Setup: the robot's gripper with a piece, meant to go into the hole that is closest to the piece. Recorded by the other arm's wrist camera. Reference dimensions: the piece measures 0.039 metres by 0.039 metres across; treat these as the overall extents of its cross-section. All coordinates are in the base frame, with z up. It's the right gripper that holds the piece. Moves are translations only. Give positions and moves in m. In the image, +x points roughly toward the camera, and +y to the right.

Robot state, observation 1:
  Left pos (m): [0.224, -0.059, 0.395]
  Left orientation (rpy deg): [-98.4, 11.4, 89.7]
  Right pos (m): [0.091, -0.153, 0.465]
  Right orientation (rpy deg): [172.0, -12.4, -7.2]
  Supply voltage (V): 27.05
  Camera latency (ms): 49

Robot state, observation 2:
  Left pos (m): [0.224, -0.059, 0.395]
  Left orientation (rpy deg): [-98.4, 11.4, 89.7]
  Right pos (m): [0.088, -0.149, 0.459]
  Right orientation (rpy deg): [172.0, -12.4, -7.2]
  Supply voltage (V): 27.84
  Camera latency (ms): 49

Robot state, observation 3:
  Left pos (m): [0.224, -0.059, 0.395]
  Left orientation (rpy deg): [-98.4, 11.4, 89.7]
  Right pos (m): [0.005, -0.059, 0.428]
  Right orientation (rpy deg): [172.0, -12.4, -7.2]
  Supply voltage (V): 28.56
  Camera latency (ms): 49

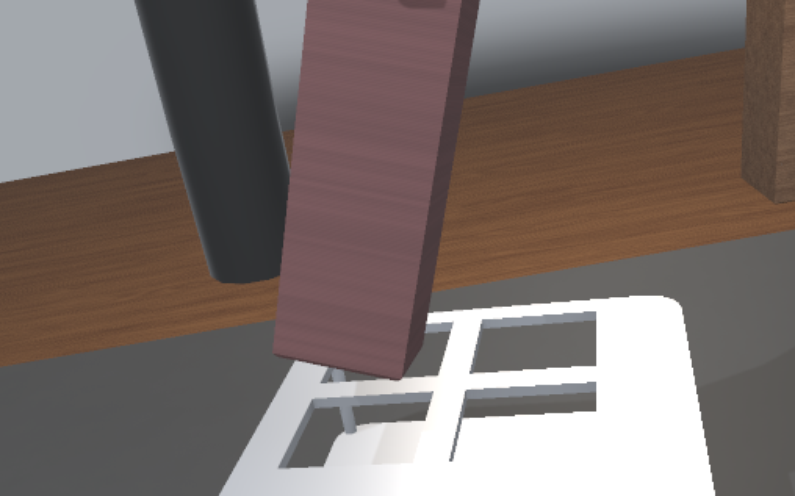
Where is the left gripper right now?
[0.224, -0.059, 0.395]
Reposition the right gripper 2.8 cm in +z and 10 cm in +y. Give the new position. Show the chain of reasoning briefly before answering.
Now at [0.005, -0.059, 0.428]
Move by [0.000, 0.100, 0.028]
x: 0.005 + 0.000 = 0.005
y: -0.059 + 0.100 = 0.041
z: 0.428 + 0.028 = 0.456
Answer: [0.005, 0.041, 0.456]
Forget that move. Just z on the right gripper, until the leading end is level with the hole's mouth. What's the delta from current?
[0.000, 0.000, -0.021]
